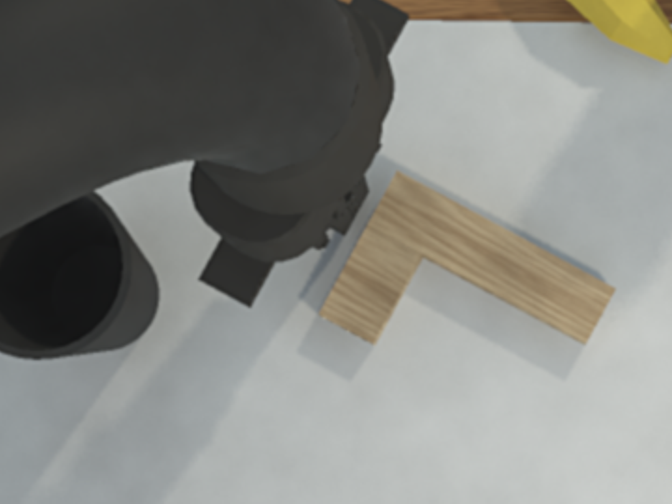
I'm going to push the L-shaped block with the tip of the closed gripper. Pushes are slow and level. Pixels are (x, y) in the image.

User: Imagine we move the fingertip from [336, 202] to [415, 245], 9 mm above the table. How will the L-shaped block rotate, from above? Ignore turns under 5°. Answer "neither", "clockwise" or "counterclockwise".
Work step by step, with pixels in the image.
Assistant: In the image, it goes mostly right.
The center of mass is at [456, 266].
The push's line passes through the center of mass.
Pushing right, through the center of mass, slides it with almost no turn.
Answer: neither
